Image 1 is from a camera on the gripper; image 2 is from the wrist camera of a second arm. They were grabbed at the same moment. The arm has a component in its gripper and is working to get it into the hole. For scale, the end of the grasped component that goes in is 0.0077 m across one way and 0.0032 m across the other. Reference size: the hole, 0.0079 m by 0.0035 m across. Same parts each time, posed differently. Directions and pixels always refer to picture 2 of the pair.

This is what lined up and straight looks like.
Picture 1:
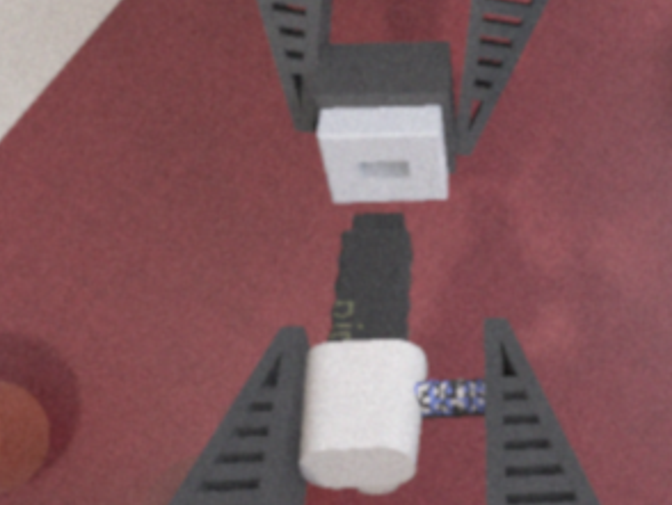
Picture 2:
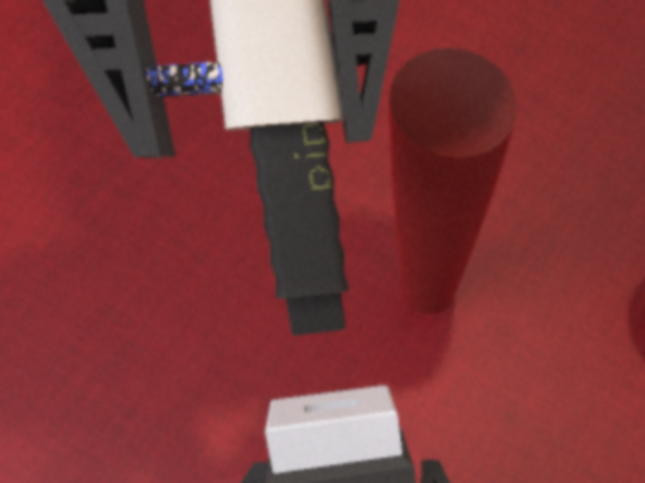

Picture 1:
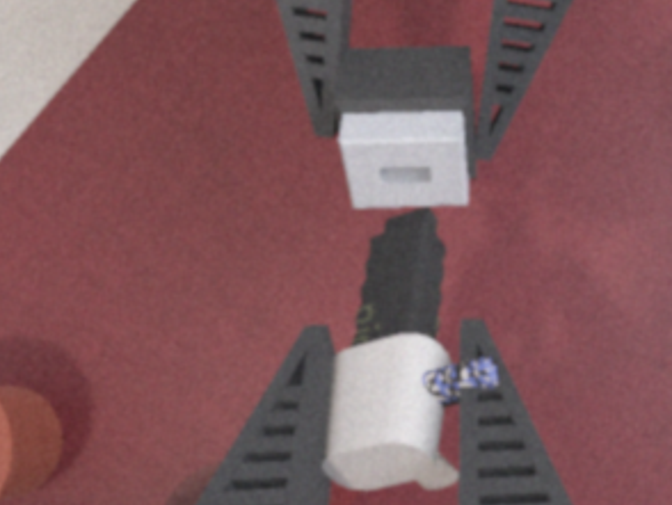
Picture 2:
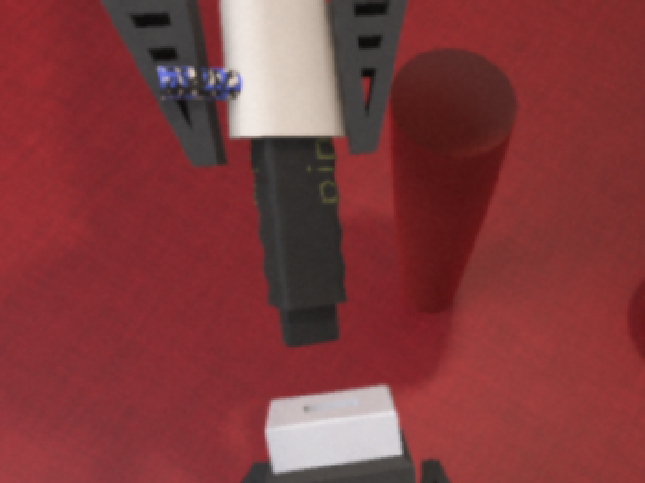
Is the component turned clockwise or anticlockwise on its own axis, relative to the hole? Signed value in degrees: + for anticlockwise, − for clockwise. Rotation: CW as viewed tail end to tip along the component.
23.3
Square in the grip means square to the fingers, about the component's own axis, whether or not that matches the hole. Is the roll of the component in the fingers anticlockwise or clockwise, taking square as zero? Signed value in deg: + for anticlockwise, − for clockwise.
23.3
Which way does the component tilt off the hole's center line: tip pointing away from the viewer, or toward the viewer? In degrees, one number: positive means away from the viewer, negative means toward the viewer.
-0.1
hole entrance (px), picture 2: (330, 405)
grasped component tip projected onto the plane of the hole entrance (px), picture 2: (321, 406)
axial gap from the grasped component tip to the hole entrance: 0.0098 m

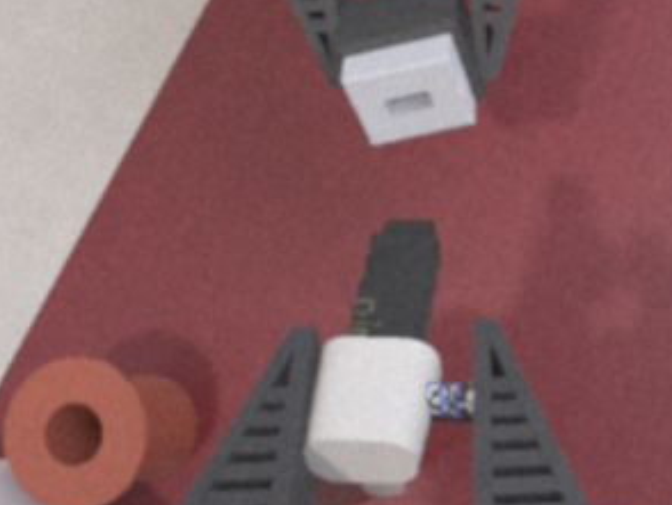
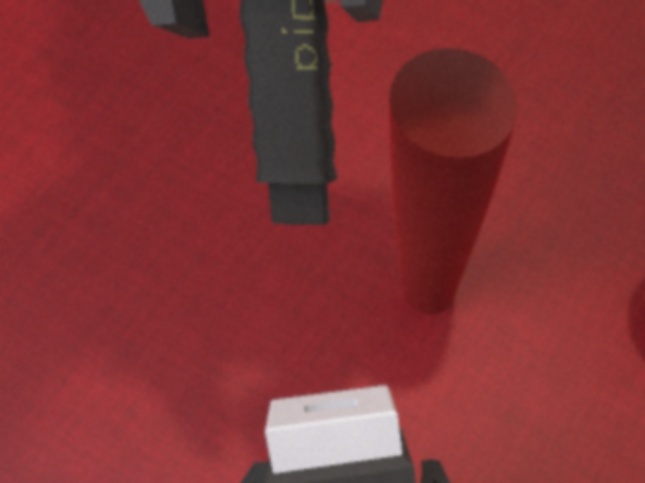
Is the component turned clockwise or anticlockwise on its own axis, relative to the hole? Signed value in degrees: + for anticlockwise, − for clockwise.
-13.4
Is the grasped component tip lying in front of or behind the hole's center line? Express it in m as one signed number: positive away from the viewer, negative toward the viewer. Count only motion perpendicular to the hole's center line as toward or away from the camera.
0.0034
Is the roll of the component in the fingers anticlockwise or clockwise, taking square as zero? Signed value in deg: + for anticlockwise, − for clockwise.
-0.2
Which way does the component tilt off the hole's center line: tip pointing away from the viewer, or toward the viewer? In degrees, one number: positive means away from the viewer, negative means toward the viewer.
4.9
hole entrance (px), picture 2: (330, 405)
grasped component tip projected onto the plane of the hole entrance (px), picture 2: (328, 398)
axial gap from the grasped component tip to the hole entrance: 0.0261 m

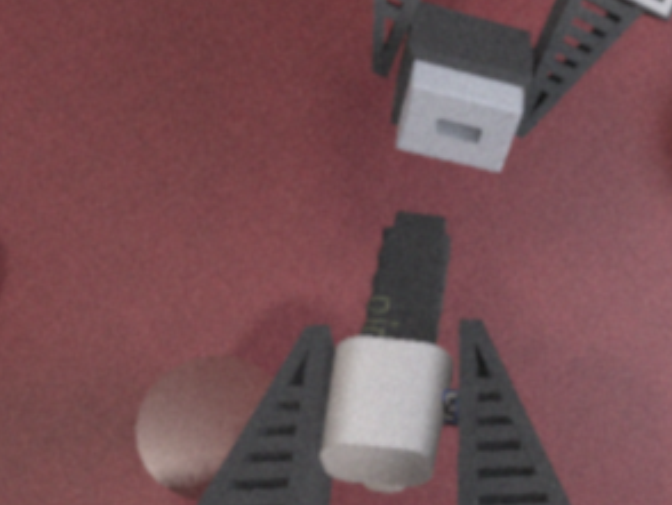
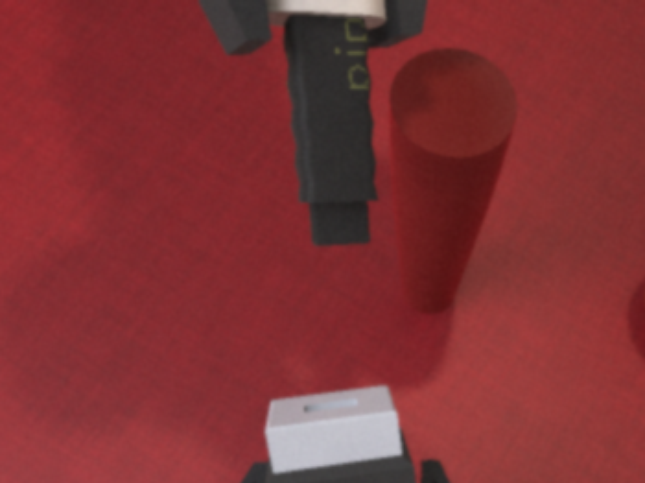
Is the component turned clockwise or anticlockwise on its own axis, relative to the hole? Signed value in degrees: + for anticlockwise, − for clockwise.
10.4
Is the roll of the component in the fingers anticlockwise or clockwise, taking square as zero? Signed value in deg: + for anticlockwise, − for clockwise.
-7.4
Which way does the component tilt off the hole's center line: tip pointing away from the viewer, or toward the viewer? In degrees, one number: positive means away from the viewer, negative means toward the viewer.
-0.7
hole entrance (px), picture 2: (330, 405)
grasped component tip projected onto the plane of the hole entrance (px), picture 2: (362, 401)
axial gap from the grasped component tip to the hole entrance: 0.0230 m
